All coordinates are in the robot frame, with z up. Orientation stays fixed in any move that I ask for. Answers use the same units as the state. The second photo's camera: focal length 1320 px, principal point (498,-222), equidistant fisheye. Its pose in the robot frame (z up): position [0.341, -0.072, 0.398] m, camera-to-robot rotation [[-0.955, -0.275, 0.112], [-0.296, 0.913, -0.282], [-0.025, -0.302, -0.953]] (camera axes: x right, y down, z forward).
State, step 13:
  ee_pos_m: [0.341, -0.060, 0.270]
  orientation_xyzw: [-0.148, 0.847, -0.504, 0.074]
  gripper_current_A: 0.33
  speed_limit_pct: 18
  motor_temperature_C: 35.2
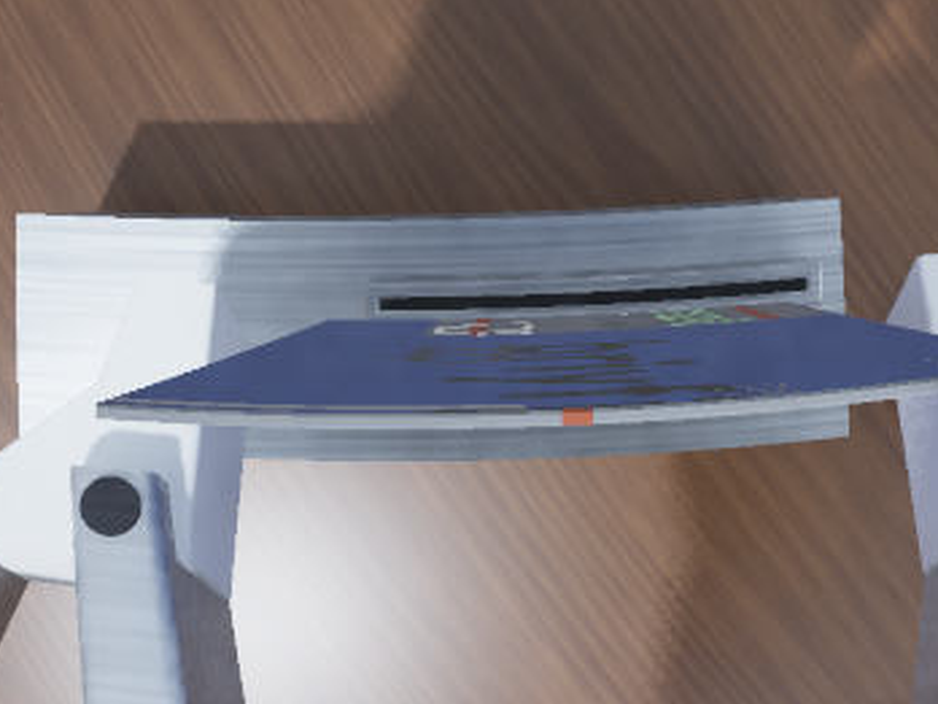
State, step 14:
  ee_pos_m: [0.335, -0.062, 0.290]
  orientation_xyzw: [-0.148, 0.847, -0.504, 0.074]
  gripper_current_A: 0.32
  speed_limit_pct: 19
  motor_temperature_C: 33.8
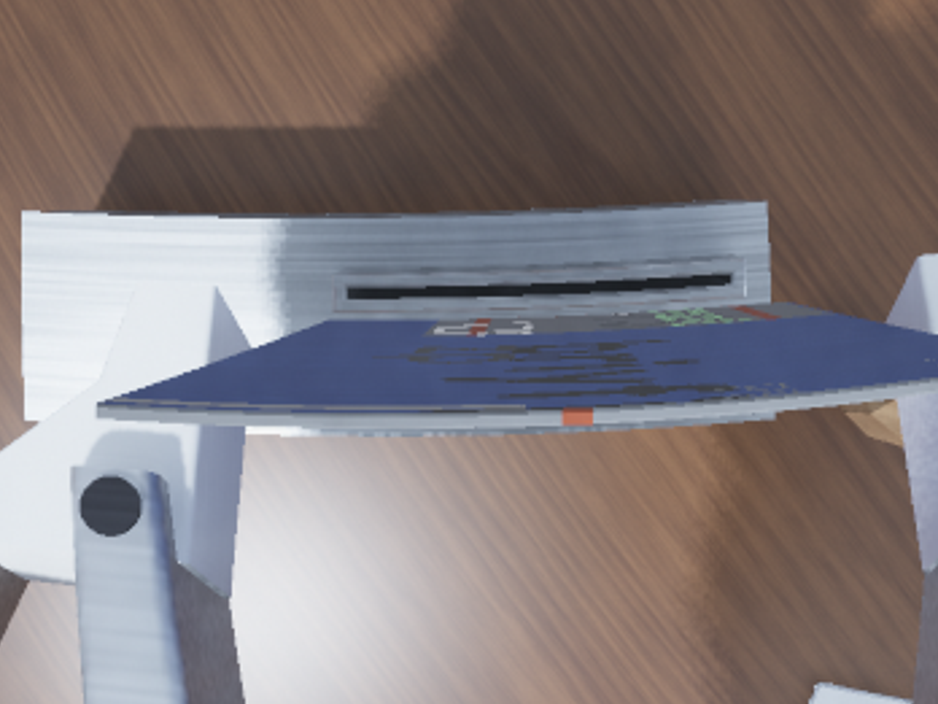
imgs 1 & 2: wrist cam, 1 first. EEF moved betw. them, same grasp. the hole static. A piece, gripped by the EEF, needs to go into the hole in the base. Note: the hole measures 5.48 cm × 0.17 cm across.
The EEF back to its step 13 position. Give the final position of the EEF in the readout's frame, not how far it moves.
[0.341, -0.060, 0.270]
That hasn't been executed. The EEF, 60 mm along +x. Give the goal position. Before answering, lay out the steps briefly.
Now at [0.335, -0.062, 0.290]
Move by [0.060, 0.000, 0.000]
x: 0.335 + 0.060 = 0.395
y: -0.062 + 0.000 = -0.062
z: 0.290 + 0.000 = 0.290
Answer: [0.395, -0.062, 0.290]
